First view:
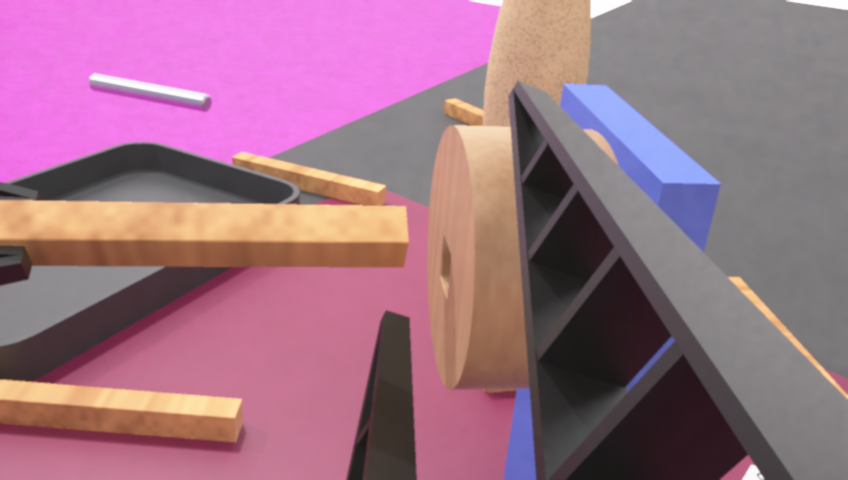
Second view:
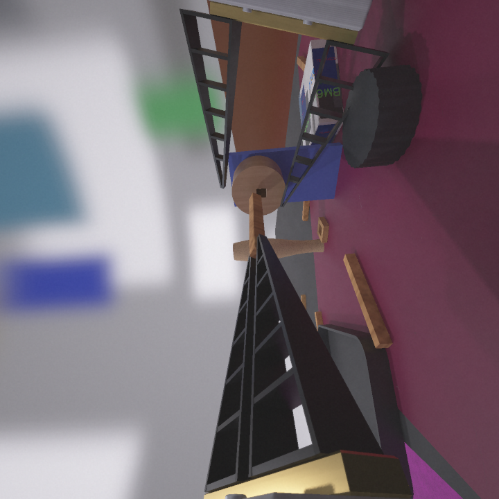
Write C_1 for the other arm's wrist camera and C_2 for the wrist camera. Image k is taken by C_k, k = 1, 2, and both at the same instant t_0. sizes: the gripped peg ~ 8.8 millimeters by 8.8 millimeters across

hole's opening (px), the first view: (445, 266)
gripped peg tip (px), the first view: (404, 237)
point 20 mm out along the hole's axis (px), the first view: (344, 266)
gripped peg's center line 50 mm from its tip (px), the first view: (136, 234)
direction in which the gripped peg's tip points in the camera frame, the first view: [0.99, 0.01, 0.15]
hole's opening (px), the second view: (261, 193)
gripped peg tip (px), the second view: (255, 198)
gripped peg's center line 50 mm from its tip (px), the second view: (256, 228)
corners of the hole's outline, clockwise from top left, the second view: (256, 189), (266, 188), (266, 197), (257, 198)
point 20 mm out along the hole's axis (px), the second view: (262, 203)
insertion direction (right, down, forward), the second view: [-0.01, -0.63, 0.77]
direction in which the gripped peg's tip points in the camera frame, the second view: [-0.01, -0.63, 0.77]
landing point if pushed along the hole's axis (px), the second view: (254, 193)
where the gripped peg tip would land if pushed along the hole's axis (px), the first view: (448, 237)
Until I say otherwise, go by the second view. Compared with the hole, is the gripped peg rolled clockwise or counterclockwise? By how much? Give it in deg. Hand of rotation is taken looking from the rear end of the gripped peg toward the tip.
clockwise, 29°
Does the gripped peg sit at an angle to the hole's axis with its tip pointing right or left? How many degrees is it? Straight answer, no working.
0°
